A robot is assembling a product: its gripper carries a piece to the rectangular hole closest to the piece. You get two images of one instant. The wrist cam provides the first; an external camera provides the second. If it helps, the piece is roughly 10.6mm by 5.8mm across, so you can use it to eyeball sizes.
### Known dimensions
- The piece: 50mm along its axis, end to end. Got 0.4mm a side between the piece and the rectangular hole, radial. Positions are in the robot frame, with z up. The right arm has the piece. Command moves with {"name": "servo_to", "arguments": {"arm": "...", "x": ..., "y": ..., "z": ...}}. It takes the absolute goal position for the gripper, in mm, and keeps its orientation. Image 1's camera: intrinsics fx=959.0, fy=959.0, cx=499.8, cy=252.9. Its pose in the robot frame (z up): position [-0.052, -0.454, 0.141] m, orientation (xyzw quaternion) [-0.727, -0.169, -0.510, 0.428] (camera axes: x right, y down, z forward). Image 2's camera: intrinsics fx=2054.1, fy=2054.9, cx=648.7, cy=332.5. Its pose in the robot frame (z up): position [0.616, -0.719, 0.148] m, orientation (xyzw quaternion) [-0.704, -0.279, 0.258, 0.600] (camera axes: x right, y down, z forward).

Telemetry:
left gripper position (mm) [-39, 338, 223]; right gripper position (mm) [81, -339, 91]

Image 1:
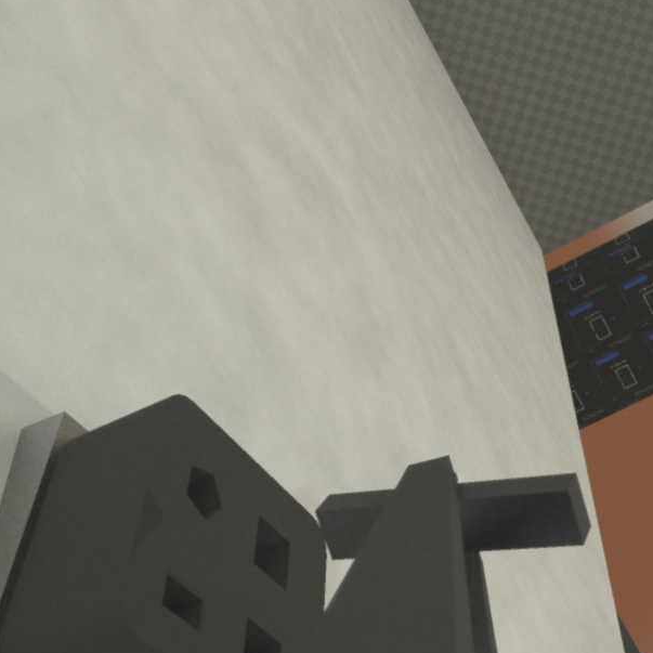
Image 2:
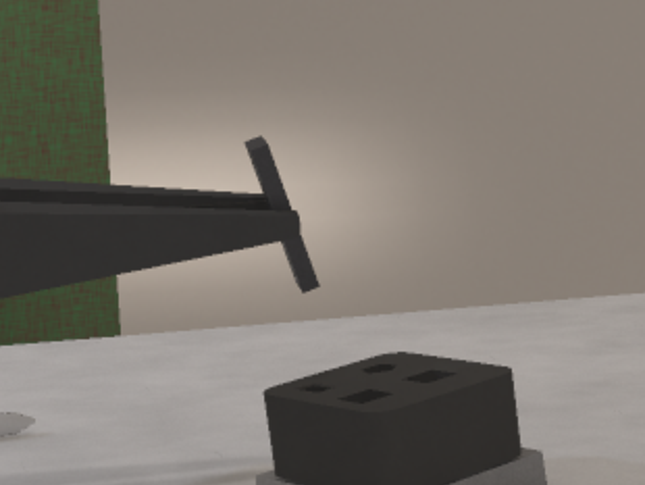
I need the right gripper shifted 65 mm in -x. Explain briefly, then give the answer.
Now at [81, -339, 91]
Move by [-65, 0, 0]
x: 81 - 65 = 16
y: -339 + 0 = -339
z: 91 + 0 = 91
=> {"name": "servo_to", "arguments": {"arm": "right", "x": 16, "y": -339, "z": 91}}
